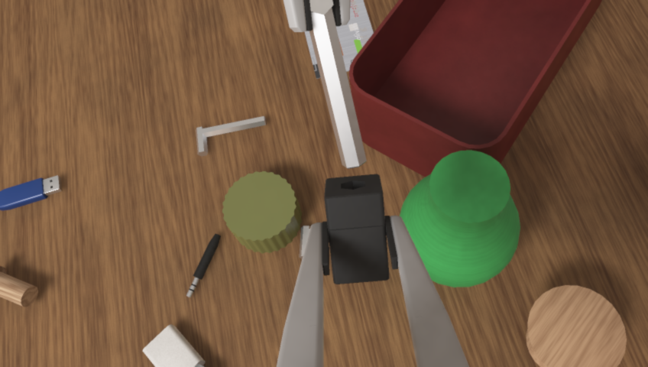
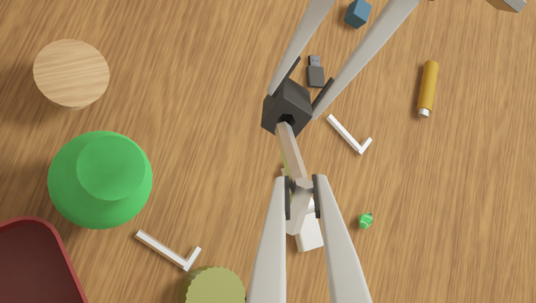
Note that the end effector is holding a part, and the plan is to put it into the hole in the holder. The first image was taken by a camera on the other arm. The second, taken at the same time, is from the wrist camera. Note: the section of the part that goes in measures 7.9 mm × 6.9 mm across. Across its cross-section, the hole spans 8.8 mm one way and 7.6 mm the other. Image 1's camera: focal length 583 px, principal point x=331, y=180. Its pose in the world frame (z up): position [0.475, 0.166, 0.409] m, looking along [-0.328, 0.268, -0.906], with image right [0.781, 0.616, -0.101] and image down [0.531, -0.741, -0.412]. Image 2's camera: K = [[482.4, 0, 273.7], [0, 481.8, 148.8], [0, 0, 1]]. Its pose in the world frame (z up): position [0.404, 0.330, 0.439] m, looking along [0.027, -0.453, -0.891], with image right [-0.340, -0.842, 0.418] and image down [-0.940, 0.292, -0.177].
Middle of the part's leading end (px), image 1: x=354, y=164
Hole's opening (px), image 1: x=352, y=184
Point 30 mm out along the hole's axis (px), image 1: x=344, y=90
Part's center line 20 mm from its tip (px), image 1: x=340, y=103
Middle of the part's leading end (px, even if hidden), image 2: x=282, y=128
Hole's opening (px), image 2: x=286, y=121
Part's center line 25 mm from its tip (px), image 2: x=291, y=156
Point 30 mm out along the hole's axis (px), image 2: x=286, y=152
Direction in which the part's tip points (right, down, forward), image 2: [-0.13, -0.50, 0.86]
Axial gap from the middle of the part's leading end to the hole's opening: 6.3 mm
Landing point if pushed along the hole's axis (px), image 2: x=282, y=122
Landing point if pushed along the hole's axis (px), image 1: x=356, y=183

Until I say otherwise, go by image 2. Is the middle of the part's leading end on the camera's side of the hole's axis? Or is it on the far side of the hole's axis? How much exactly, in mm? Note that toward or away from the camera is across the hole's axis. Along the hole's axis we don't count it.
0.6 mm to the far side

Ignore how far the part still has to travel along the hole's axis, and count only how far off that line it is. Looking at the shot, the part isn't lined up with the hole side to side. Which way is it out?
Left

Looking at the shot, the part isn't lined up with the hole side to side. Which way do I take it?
Right

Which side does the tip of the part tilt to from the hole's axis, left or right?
Left

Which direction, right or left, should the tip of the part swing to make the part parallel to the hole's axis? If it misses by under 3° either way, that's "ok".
Right

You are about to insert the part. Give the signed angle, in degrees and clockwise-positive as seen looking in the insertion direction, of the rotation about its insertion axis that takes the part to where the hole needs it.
+22°
